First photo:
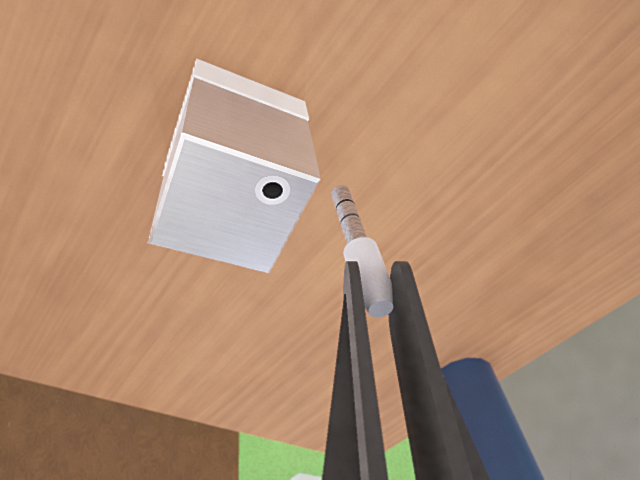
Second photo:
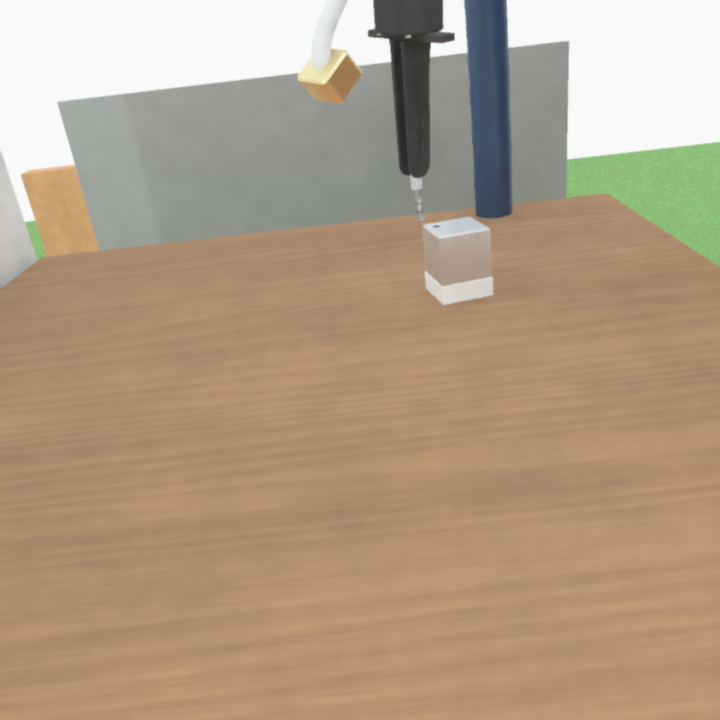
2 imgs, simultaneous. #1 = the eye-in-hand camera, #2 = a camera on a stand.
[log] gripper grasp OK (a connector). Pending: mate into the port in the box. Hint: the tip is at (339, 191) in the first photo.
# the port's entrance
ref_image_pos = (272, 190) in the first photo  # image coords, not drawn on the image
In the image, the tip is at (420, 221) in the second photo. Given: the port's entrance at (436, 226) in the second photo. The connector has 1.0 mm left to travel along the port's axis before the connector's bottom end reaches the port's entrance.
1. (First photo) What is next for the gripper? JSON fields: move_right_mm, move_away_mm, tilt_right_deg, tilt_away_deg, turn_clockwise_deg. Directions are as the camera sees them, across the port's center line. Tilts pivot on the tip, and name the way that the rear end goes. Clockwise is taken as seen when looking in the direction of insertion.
{"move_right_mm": -22.3, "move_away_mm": -4.4, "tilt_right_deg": -2, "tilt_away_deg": -1, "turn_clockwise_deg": 0}
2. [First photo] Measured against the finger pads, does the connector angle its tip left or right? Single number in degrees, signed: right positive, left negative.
-8
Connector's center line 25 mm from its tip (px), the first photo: (356, 239)
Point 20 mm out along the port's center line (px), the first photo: (275, 228)
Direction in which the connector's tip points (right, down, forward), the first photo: [-0.15, -0.65, 0.74]
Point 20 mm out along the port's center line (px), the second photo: (435, 204)
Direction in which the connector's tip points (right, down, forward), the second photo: [0.13, 0.91, 0.40]
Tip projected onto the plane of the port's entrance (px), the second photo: (420, 222)
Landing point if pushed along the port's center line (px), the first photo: (339, 189)
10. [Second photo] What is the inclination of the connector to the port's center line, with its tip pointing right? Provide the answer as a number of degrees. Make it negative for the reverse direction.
1
